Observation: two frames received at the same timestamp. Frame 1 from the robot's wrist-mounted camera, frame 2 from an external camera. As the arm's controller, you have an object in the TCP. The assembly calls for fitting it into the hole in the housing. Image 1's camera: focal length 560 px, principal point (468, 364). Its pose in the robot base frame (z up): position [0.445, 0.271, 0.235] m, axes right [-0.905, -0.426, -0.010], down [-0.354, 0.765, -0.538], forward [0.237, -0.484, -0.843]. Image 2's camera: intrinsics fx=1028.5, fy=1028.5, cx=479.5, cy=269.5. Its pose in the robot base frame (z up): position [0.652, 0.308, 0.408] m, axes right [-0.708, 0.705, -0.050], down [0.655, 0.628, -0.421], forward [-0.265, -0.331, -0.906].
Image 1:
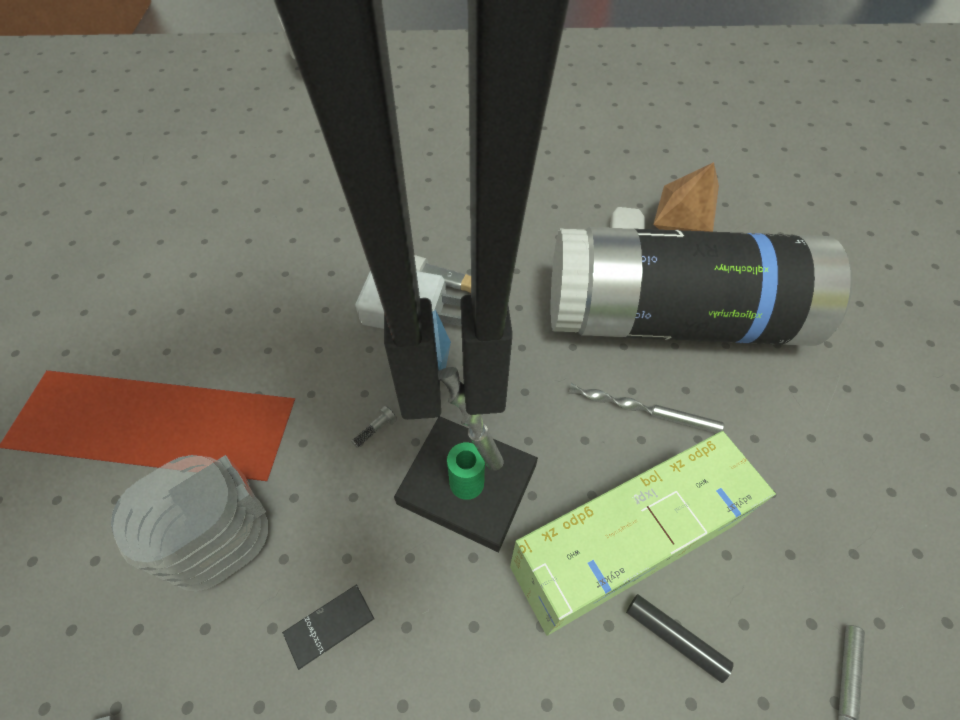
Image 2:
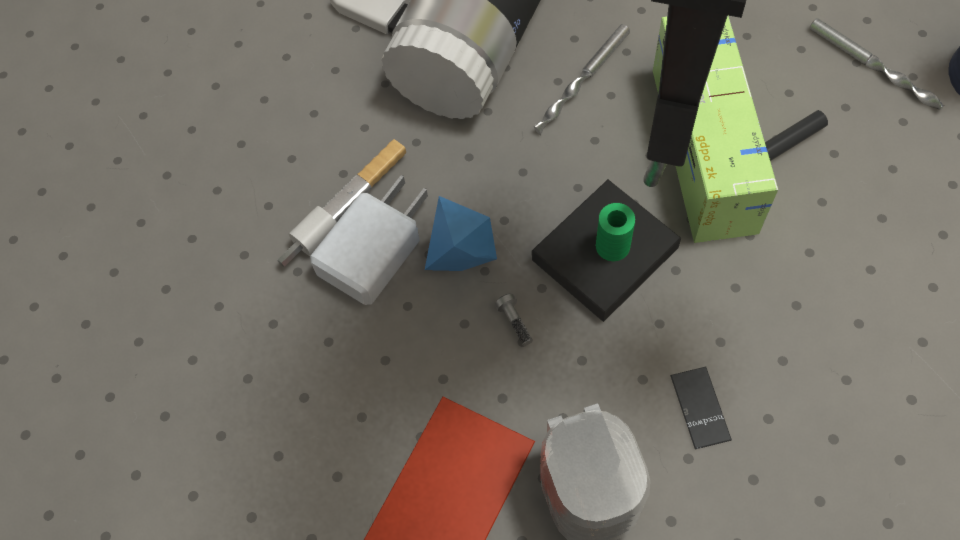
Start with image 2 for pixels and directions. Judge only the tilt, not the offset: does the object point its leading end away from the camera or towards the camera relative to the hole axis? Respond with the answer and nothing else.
away
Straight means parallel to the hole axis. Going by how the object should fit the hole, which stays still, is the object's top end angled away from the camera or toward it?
The top end is angled 12 degrees toward the camera.
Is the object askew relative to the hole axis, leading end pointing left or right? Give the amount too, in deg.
4° left
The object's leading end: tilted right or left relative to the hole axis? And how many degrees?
4° left
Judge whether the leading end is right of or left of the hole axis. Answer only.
right
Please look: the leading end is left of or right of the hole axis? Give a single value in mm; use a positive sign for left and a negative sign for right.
-11
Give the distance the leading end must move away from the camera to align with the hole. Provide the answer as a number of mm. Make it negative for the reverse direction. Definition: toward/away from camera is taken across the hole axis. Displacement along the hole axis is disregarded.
-9
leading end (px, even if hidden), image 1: (495, 462)
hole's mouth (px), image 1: (466, 459)
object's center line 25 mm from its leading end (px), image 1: (482, 439)
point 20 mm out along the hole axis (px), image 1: (465, 438)
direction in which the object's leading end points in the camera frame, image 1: [0.21, 0.45, 0.87]
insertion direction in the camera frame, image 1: [0.01, 0.54, 0.84]
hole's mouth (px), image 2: (617, 218)
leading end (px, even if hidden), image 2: (650, 180)
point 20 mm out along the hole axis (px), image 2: (620, 195)
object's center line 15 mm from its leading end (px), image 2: (656, 168)
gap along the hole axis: 20 mm
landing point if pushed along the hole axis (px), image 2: (646, 203)
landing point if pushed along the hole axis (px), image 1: (493, 482)
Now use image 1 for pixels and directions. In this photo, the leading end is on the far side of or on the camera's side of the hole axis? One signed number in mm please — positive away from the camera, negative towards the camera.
-9
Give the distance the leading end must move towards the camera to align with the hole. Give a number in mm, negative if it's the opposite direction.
-9
